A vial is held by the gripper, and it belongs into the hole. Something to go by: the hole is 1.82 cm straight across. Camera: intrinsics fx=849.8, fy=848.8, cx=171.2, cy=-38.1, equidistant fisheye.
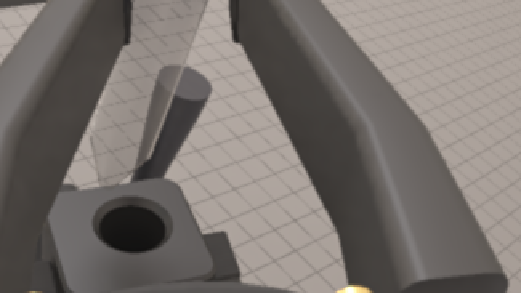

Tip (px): x=106, y=184
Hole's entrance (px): x=132, y=223
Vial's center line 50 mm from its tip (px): x=162, y=22
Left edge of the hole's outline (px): x=99, y=221
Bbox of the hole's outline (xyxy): [99, 200, 166, 248]
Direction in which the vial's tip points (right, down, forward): [-0.29, 0.86, 0.42]
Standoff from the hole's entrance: 16 mm
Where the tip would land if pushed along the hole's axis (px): x=104, y=228
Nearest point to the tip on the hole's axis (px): x=136, y=180
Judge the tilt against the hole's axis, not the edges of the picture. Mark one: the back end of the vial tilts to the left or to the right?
right
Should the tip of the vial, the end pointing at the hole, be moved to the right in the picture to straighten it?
Yes
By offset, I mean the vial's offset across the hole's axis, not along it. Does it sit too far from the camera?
No.
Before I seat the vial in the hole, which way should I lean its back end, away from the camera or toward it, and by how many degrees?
Toward the camera, by 2 degrees.
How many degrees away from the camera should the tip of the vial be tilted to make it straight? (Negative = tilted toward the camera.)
2°
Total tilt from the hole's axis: 13°
